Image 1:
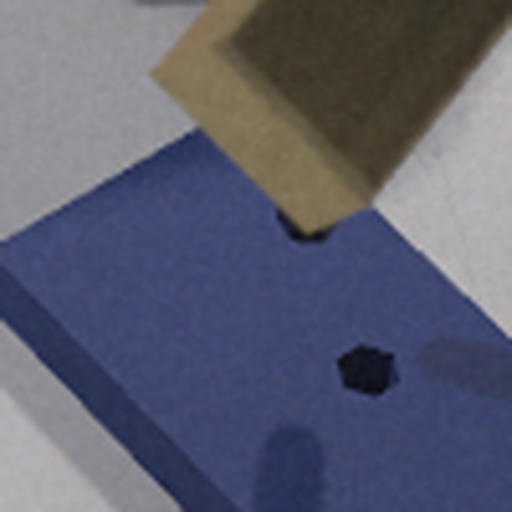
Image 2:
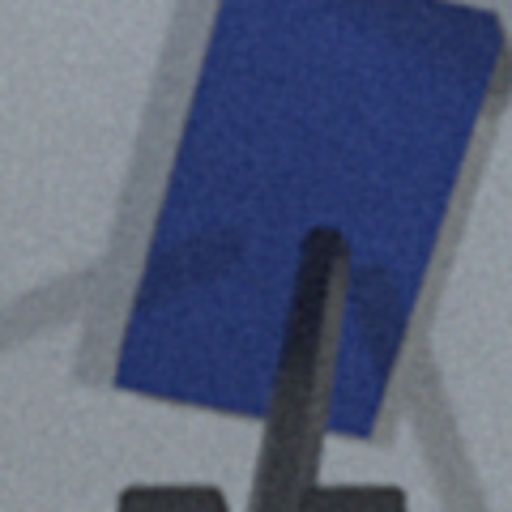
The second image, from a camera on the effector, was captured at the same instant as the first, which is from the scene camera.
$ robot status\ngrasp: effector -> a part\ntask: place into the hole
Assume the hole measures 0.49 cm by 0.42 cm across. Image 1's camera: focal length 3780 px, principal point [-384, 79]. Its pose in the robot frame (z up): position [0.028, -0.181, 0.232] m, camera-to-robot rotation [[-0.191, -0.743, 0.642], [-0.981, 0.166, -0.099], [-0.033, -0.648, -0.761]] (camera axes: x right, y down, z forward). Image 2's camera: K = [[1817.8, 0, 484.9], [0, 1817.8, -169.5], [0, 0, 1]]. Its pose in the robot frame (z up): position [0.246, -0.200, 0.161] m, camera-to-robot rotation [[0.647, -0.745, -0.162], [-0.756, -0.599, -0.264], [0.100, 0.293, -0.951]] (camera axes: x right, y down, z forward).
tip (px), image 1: [309, 222]
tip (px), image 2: [326, 248]
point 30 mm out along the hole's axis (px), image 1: [421, 105]
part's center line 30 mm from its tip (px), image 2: [294, 430]
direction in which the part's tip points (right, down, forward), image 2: [-0.01, -0.21, 0.98]
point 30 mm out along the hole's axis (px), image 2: [328, 439]
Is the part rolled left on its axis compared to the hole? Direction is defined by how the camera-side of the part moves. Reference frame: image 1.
no
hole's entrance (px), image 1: [368, 370]
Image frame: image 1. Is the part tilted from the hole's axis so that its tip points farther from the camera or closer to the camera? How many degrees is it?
Hard to tell from this view: probably between 8° closer and 24° farther. A closer look or another angle would help.
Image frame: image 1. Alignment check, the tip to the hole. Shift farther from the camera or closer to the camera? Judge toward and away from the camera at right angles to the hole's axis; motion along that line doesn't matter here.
closer
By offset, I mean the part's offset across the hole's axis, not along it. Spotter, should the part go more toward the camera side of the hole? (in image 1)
Yes
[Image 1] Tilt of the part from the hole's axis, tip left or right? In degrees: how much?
Can't tell exactly from this view: somewhere between 11° left and 21° right. A closer look or another angle would help.
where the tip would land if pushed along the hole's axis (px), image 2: [324, 183]
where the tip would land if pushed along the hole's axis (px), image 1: [291, 323]
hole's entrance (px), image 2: [322, 247]
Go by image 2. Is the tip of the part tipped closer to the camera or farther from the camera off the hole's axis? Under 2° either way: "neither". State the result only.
farther
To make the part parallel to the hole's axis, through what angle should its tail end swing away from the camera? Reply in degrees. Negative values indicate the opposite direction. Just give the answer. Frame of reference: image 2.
+5
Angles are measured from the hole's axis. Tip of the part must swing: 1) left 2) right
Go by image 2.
1
